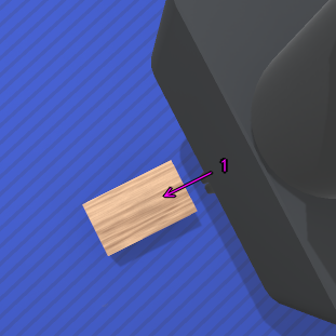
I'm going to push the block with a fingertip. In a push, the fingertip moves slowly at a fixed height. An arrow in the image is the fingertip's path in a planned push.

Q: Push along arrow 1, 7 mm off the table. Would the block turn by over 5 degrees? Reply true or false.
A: false
